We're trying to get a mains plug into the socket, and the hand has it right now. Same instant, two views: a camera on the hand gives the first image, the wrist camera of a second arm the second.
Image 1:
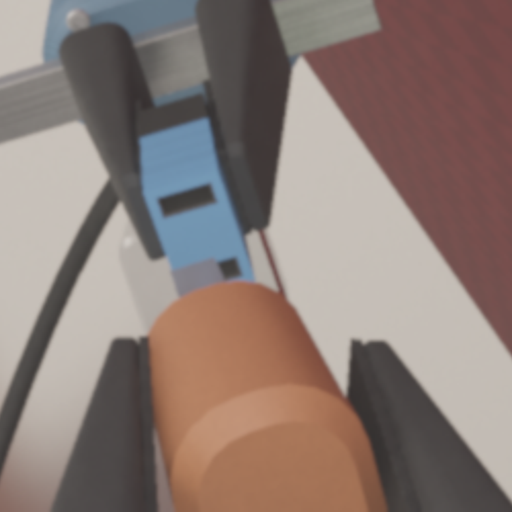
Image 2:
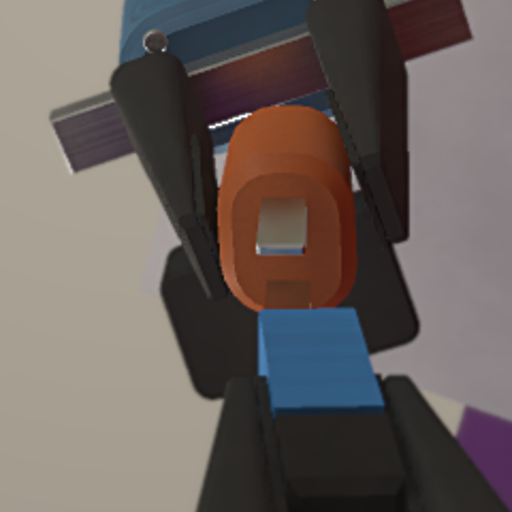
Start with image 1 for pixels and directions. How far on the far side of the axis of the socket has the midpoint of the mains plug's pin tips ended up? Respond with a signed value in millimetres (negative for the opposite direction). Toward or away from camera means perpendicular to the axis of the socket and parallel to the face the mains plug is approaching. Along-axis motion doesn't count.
3
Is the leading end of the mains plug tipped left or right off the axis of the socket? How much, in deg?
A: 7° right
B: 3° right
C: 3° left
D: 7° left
D
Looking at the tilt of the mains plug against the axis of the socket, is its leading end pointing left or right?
left
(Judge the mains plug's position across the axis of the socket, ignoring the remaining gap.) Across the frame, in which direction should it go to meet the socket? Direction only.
right
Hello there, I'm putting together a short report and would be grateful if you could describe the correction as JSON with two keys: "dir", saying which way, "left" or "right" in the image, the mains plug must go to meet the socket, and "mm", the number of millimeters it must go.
{"dir": "right", "mm": 1}
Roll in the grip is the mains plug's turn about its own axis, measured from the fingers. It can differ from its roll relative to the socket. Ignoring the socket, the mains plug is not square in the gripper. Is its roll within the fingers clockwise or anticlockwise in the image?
Anticlockwise
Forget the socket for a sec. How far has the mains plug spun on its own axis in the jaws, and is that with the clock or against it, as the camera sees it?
16 degrees against the clock
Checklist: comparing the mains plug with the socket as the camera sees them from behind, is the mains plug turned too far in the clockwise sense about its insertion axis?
Yes
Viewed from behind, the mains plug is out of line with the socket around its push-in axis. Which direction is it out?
Clockwise
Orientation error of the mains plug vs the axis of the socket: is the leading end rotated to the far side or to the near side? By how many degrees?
7° to the far side
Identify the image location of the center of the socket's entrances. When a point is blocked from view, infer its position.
(200, 237)
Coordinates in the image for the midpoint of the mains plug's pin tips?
(205, 310)
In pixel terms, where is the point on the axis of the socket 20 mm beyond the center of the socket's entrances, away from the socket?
(213, 328)
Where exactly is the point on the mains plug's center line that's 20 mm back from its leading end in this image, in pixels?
(239, 398)
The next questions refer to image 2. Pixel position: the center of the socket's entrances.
(305, 378)
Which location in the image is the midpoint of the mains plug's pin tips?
(283, 296)
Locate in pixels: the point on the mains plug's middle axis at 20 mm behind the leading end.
(287, 229)
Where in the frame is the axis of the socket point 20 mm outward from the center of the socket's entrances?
(285, 281)
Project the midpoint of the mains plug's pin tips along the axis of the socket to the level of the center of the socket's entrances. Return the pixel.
(295, 355)
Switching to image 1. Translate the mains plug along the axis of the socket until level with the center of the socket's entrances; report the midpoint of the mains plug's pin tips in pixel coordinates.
(198, 258)
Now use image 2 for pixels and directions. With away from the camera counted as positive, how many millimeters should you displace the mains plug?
3 mm
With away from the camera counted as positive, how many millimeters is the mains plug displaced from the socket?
-3 mm
